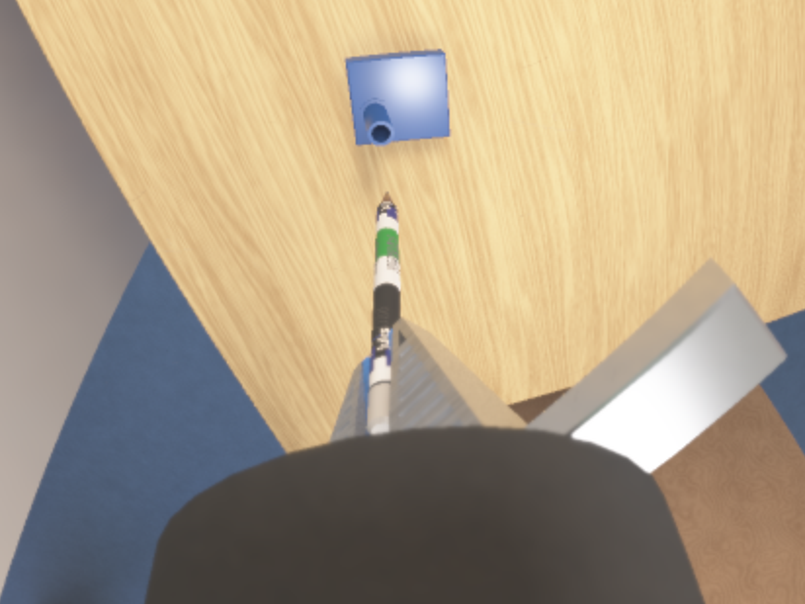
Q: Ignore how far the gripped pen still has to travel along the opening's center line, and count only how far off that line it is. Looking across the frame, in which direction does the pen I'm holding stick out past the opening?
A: To the left.

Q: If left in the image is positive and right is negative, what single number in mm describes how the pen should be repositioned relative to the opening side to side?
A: -3.7 mm

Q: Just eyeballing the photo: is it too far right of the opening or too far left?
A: It's too far left.

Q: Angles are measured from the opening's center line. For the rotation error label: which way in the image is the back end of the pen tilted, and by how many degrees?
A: Left, 5°
